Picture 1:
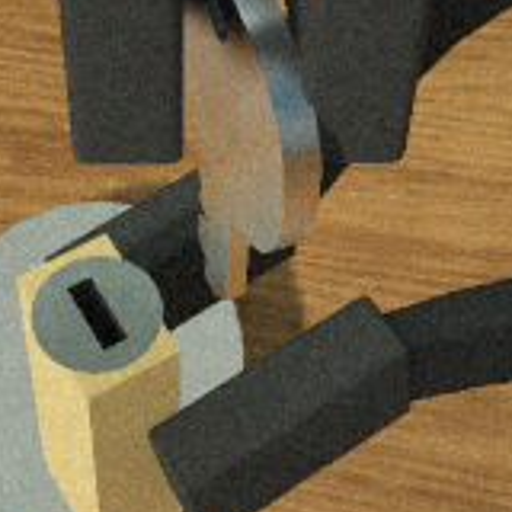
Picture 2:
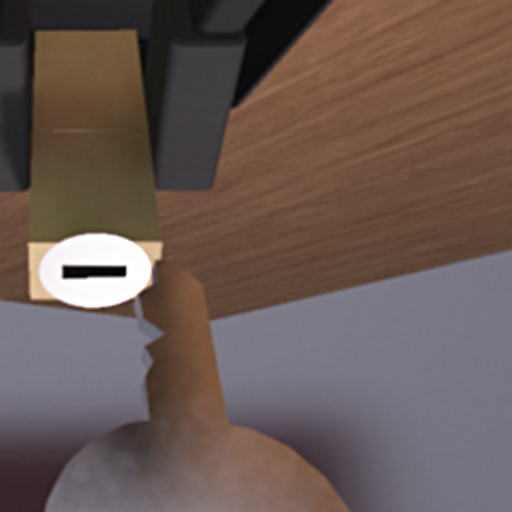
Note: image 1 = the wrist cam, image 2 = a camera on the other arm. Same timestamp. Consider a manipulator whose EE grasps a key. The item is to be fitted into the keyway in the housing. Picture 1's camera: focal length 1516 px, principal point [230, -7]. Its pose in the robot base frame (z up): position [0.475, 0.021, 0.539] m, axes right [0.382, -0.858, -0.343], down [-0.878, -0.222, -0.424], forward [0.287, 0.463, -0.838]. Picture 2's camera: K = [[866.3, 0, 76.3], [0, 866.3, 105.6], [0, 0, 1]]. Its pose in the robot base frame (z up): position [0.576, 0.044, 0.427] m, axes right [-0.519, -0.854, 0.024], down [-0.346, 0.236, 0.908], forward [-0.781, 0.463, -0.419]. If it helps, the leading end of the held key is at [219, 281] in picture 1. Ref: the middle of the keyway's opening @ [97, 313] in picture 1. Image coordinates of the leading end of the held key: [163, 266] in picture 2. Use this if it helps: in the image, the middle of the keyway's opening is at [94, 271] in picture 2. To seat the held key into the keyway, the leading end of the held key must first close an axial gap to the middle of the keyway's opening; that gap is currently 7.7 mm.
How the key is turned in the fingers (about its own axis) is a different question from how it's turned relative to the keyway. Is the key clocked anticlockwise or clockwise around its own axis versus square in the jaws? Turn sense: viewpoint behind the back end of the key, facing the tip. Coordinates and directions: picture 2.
Anticlockwise
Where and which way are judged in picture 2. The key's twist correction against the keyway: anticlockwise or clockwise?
The twist correction is anticlockwise.
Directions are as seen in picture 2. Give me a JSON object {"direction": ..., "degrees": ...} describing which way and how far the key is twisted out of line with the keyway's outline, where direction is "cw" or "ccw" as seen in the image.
{"direction": "cw", "degrees": 8}
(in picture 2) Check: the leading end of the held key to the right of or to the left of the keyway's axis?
Right
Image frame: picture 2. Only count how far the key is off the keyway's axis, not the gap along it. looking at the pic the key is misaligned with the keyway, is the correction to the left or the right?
to the left
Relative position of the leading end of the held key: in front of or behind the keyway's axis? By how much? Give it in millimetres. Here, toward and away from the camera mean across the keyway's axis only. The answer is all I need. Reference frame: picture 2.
In front, 9 mm
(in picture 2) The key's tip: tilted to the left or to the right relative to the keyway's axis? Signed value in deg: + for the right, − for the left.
-1
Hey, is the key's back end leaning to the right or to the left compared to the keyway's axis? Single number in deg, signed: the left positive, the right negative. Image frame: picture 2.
-1
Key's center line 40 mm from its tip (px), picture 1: [234, 18]
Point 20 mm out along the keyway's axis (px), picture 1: [88, 203]
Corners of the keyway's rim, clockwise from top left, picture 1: [66, 288], [90, 276], [128, 338], [103, 351]
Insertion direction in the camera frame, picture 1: [-0.03, 0.66, 0.75]
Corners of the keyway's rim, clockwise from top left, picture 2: [60, 264], [128, 263], [127, 278], [61, 279]
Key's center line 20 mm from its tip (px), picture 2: [187, 439]
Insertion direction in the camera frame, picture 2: [-0.02, -0.63, 0.77]
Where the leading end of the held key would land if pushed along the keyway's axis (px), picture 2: [156, 213]
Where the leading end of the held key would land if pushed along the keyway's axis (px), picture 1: [217, 321]
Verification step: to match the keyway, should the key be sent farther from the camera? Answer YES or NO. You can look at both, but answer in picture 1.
YES
